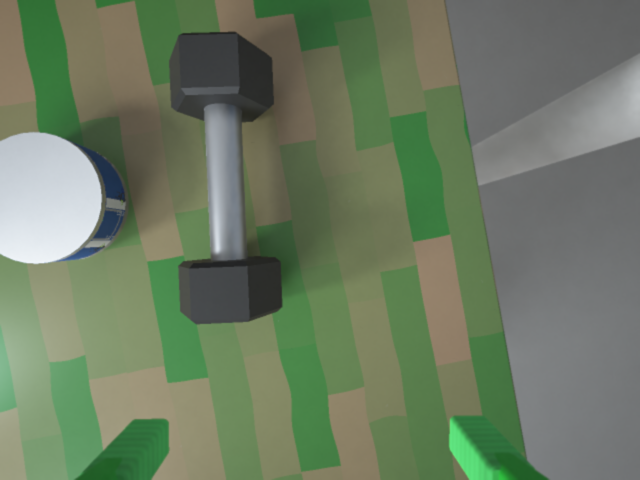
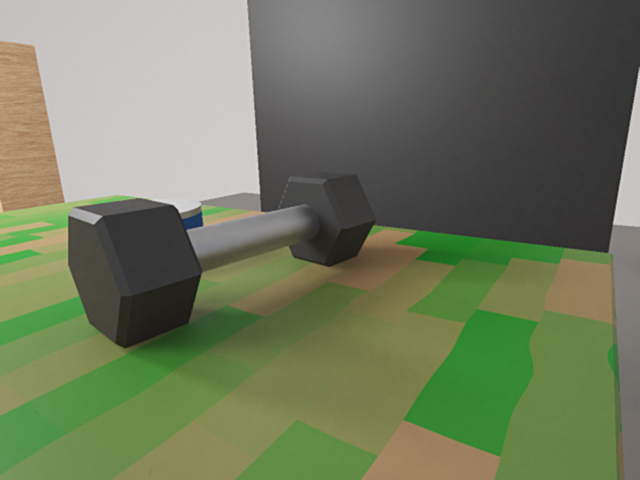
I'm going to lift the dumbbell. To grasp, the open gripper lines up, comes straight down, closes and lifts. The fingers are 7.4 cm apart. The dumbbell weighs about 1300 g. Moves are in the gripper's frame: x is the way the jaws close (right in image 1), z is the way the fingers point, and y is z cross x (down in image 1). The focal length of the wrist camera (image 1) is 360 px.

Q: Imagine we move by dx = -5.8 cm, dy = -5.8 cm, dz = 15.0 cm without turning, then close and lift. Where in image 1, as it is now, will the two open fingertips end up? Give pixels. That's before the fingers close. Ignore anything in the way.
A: (170, 228) and (280, 228)

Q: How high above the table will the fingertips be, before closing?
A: 2.8 cm

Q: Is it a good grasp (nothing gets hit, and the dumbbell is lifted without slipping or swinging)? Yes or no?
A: No

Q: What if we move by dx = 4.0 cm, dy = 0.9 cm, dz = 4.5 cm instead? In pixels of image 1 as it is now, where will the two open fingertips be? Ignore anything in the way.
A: (318, 395) and (505, 394)

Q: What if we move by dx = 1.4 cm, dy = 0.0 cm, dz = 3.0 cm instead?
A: (243, 387) and (454, 385)

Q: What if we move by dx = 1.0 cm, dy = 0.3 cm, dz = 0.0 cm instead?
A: (207, 447) and (484, 444)

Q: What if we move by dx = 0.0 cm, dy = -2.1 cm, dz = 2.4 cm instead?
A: (198, 332) and (422, 331)

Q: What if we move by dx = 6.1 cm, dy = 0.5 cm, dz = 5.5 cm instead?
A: (368, 373) and (542, 372)

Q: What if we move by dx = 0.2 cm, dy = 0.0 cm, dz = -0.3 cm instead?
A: (173, 443) and (462, 440)

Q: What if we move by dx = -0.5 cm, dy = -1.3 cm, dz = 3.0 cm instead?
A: (188, 350) and (401, 349)

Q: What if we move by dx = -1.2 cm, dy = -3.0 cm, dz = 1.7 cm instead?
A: (151, 309) and (389, 308)
